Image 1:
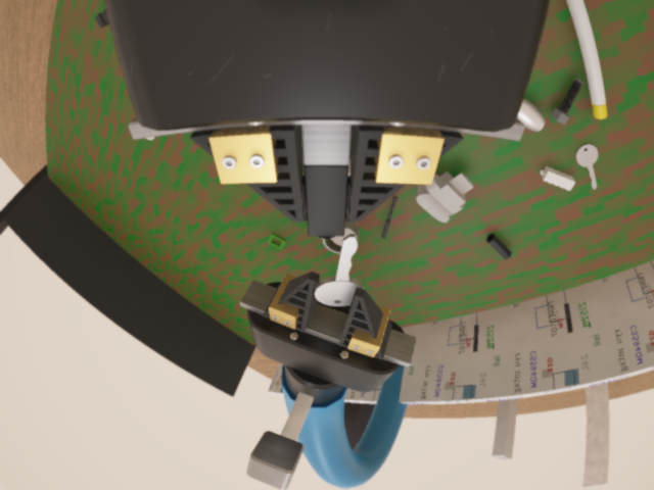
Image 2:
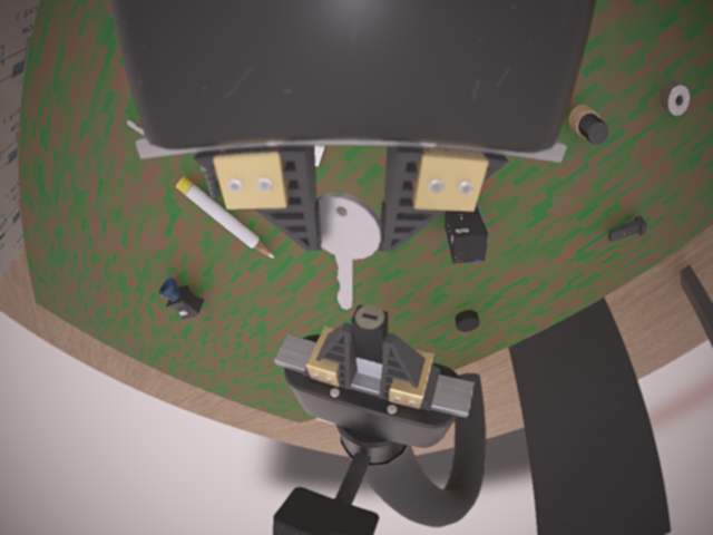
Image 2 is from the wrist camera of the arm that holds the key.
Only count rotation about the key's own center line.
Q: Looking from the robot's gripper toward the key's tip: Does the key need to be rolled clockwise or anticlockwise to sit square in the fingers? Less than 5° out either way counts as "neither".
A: anticlockwise
